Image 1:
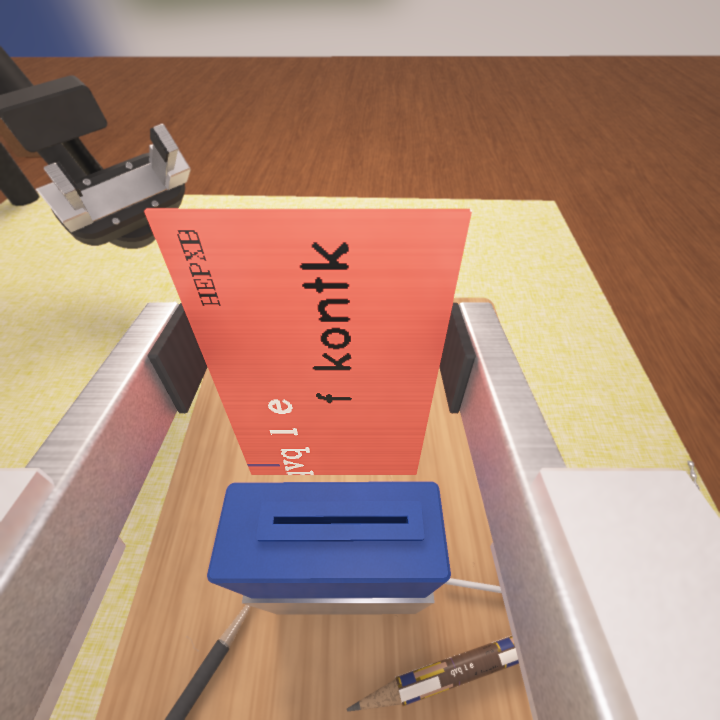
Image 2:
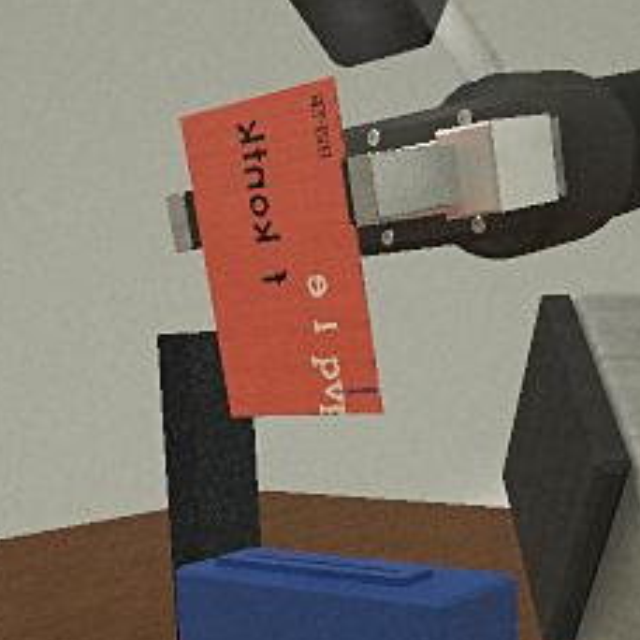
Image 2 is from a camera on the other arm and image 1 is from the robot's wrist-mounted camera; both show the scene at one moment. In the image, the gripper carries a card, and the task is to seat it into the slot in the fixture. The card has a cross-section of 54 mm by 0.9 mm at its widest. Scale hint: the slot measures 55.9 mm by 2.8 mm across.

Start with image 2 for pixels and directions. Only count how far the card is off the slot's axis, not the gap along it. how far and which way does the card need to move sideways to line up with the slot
2.3 mm right
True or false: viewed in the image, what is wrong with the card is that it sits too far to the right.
False
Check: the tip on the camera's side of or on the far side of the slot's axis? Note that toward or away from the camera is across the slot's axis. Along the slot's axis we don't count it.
Camera's side
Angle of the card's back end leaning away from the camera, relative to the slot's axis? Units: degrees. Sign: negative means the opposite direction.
-6
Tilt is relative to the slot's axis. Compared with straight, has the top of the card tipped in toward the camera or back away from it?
It has tipped 6 degrees in toward the camera.
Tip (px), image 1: (334, 474)
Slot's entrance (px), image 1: (340, 519)
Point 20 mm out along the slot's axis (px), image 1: (337, 505)
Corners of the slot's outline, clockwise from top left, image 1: (273, 516), (407, 516), (408, 523), (273, 523)
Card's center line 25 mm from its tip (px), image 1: (329, 428)
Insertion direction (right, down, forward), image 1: [0.01, 0.62, 0.79]
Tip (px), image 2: (303, 415)
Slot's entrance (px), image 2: (318, 562)
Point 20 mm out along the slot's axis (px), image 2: (315, 493)
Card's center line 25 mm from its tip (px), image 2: (289, 326)
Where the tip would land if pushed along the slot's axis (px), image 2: (311, 564)
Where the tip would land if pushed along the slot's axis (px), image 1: (341, 511)
